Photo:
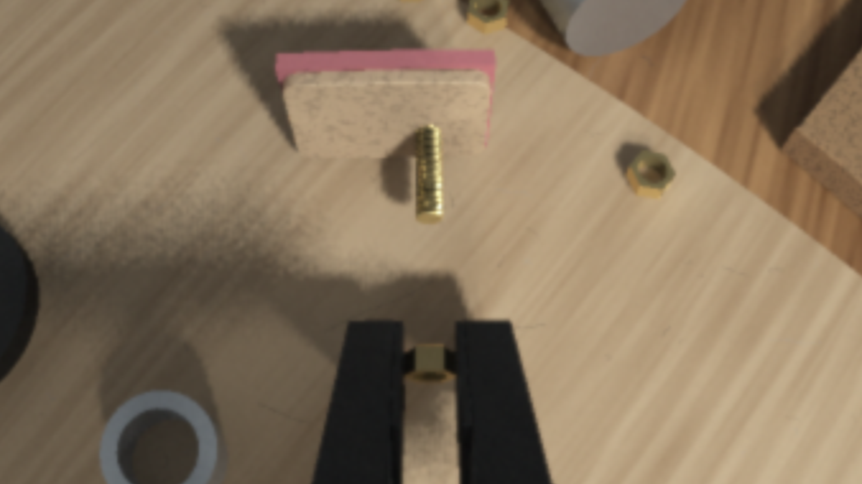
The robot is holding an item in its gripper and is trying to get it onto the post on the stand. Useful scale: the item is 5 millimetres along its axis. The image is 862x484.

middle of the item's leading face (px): [429, 352]
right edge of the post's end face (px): [443, 218]
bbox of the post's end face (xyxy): [415, 213, 442, 224]
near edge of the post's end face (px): [429, 213]
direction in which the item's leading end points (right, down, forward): [0.00, -0.96, 0.28]
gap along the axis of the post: 29 mm
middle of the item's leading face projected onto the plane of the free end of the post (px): [428, 218]
